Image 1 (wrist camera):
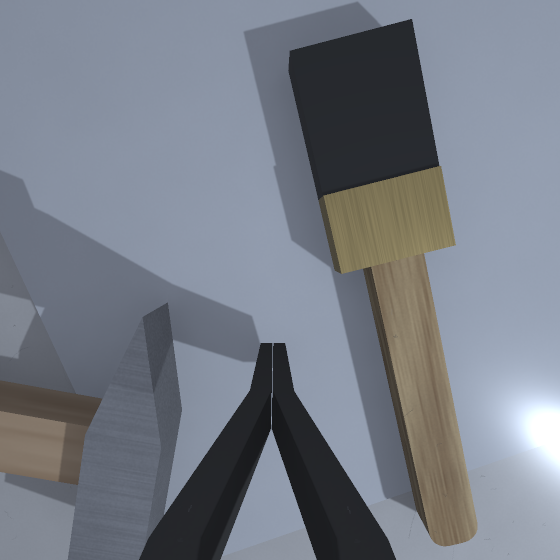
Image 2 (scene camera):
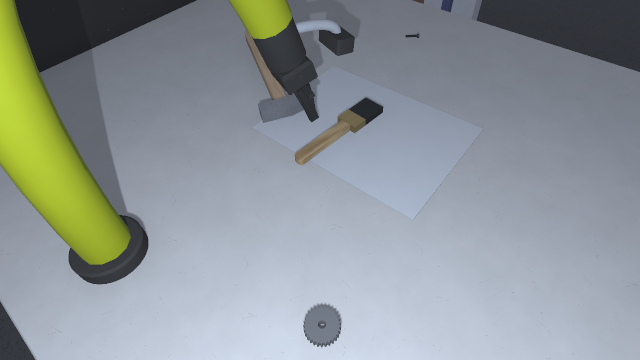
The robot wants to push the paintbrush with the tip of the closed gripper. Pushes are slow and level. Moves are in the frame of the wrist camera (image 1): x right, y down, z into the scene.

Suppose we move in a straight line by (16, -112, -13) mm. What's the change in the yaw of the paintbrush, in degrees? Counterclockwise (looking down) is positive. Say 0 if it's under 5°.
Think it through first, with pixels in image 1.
The push goes from (272, 361) to (323, 17).
In image 1, it goes mostly up.
The center of mass is at (393, 268).
The push's line passes left of the center of mass.
Pushing up, left of the center of mass, turns it clockwise.
Answer: -8

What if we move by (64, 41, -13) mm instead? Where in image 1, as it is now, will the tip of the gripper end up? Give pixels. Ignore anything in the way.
(474, 501)

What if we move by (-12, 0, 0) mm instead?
(239, 361)
